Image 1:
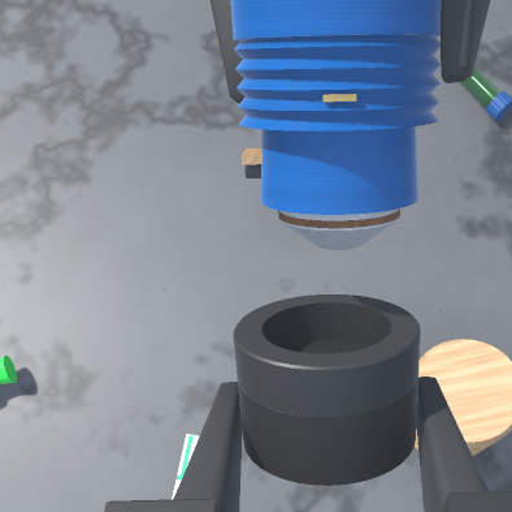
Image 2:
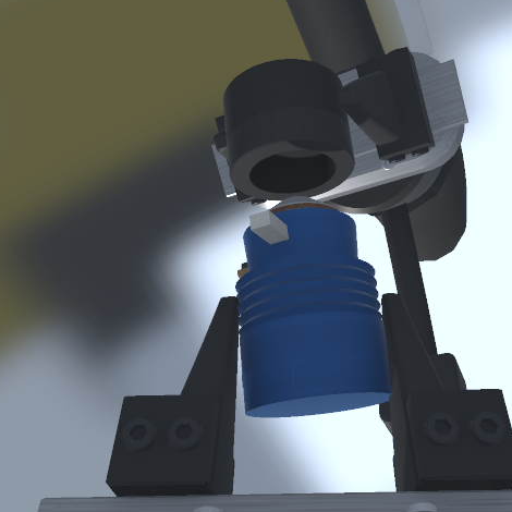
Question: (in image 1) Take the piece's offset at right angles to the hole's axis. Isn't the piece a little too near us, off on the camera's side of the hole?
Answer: No
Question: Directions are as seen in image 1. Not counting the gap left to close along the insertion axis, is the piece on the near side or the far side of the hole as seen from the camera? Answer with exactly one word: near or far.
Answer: far
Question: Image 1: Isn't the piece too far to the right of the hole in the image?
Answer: Yes
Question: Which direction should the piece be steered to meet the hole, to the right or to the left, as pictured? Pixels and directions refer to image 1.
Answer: It should be steered to the left.
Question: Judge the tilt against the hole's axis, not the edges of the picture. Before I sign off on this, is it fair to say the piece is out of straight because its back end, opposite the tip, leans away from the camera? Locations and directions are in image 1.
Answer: Yes
